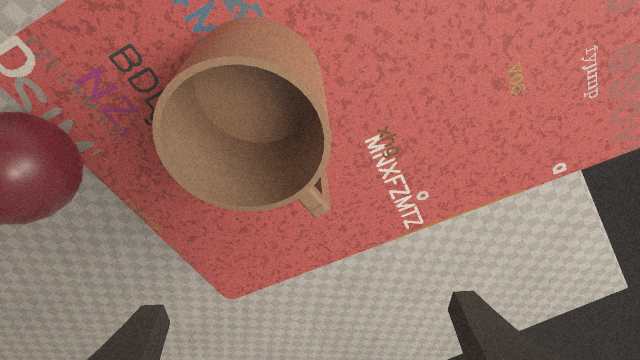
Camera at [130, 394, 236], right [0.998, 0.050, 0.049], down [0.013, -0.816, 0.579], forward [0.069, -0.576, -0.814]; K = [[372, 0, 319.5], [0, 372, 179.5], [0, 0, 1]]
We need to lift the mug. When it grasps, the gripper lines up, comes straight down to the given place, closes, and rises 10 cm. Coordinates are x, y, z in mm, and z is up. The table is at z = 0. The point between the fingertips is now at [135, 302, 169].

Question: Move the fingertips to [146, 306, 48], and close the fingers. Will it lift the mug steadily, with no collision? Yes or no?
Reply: Yes
